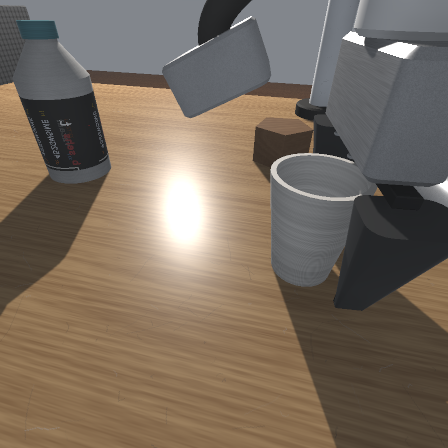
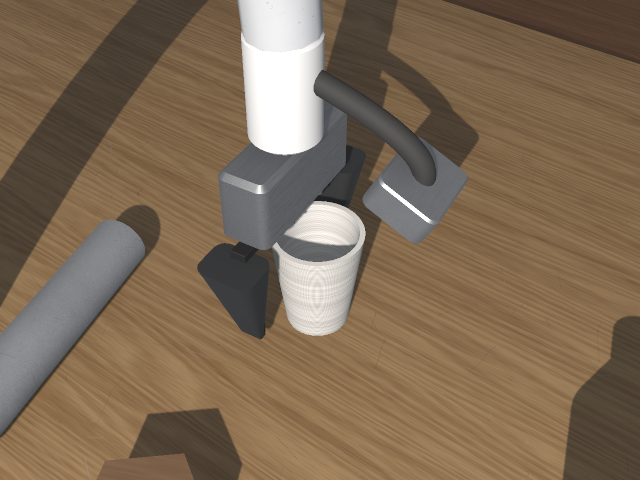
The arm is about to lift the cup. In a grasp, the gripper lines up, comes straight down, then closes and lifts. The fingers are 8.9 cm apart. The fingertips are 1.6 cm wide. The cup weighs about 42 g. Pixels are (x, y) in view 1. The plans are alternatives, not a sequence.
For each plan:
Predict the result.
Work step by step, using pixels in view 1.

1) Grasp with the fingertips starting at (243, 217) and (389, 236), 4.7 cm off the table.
Way in: clear.
The fingers overlap it by 3.0 cm from their tips.
Width at the pads: 5.9 cm
Once gripped, the pads press on it about 10° from head-on.
Weight: about 42 g
Center of mass: (309, 226), 1.4 cm horizontally from the middle of where it's gripped
The pads can hold that.
Answer: It's held firmly, and lifts cleanly.

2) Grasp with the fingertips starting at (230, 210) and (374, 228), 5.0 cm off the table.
Way in: clear.
The fingers overlap it by 2.7 cm from their tips.
Width at the pads: 5.9 cm
Once gripped, the pads press on it about 10° from head-on.
Weight: about 42 g
Center of mass: (309, 226), 1.2 cm horizontally from the middle of where it's gripped
The pads can hold that.
Answer: It's held firmly, and lifts cleanly.

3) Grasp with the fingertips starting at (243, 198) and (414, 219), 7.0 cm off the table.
Way in: clear.
The fingers overlap it by 0.7 cm from their tips.
They meet a corner or a slope.
That's too steep for friction to hold.
Answer: It slips out as the fingers close.

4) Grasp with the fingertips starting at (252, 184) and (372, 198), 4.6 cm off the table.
Way in: clear.
The fingers overlap it by 3.1 cm from their tips.
They meet a corner or a slope.
That's too steep for friction to hold.
Answer: It slips out as the fingers close.

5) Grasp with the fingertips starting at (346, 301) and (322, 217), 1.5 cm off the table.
Way in: clear.
The fingers overlap it by 6.2 cm from their tips.
Width at the pads: 5.1 cm
Once gripped, the pads press on it about 20° from head-on.
Weight: about 42 g
Center of mass: (309, 226), 2.1 cm horizontally from the middle of where it's gripped
The pads can hold that.
Answer: It's held firmly, and lifts cleanly.
